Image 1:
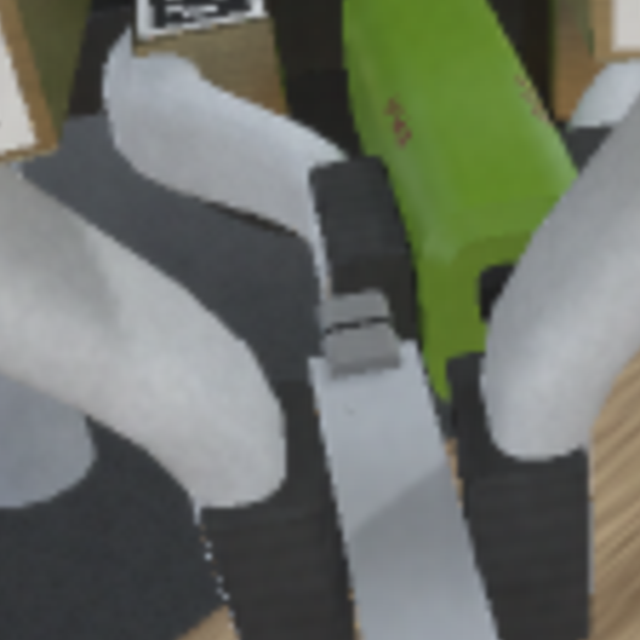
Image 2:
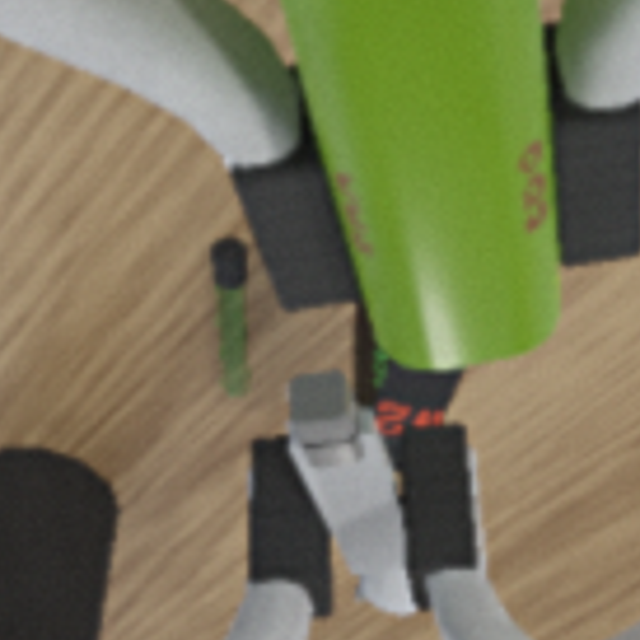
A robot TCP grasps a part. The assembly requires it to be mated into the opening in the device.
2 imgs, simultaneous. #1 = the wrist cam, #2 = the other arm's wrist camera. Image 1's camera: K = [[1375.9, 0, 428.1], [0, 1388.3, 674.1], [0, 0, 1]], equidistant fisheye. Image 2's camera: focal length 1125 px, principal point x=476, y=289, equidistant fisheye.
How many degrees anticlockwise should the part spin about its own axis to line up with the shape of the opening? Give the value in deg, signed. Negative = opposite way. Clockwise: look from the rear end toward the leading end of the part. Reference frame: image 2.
0

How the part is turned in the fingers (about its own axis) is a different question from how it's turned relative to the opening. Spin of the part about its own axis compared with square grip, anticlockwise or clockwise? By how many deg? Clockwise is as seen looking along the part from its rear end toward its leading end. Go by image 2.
clockwise, 2 deg

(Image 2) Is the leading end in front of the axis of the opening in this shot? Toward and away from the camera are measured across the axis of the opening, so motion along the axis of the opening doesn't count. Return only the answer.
yes

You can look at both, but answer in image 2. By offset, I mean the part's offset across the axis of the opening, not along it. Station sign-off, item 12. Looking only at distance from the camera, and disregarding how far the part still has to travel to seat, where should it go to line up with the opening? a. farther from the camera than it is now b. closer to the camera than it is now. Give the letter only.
a
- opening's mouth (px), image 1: x=516, y=292
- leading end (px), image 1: x=353, y=321
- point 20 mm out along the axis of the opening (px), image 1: x=572, y=439
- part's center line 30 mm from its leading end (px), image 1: x=415, y=584
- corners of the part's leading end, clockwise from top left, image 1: x=314, y=299, x=384, y=287, x=390, y=342, x=322, y=354
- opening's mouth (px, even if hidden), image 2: x=462, y=300
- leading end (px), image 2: x=317, y=396
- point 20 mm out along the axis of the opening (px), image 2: x=482, y=410
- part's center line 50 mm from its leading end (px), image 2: x=399, y=590
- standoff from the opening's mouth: 5.9 mm
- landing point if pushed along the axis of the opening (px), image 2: x=303, y=363
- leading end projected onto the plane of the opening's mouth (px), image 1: x=343, y=281
